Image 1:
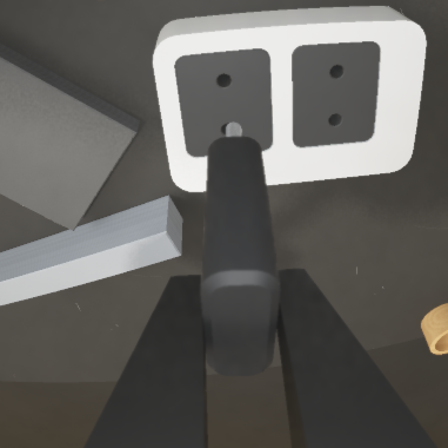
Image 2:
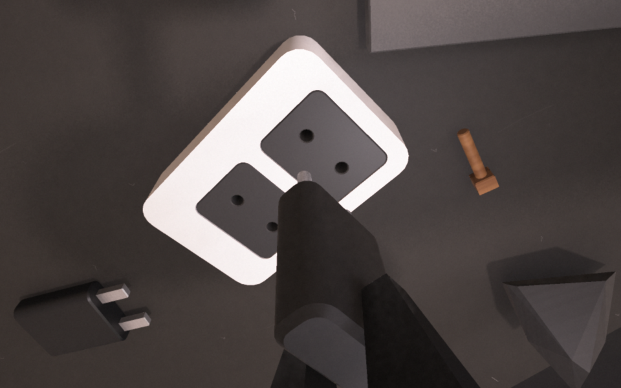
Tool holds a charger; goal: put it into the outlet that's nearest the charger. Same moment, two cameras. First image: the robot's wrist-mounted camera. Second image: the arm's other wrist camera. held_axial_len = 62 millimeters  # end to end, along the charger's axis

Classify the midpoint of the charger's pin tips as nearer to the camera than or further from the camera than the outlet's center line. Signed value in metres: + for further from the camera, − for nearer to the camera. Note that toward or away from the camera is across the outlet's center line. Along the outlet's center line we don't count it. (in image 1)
0.0013
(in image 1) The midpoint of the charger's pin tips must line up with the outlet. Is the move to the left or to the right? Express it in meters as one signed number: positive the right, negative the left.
-0.0002
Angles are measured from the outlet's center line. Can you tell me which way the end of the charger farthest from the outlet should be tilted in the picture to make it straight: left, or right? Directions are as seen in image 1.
Right
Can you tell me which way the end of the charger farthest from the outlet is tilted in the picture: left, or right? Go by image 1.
Left
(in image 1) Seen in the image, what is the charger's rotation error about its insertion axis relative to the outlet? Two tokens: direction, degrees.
clockwise 3
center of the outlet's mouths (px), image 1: (226, 106)
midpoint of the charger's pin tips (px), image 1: (234, 157)
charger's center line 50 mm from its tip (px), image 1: (239, 288)
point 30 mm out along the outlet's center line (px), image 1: (232, 150)
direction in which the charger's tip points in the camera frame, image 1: [0.04, -0.53, 0.84]
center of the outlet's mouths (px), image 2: (324, 152)
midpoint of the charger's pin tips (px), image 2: (324, 195)
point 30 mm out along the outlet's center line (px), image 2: (328, 195)
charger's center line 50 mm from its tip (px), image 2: (343, 316)
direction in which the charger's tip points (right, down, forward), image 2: [-0.05, -0.50, 0.86]
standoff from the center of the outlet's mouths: 0.0315 m
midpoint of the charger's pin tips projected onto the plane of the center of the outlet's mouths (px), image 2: (321, 150)
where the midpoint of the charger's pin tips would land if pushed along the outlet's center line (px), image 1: (227, 109)
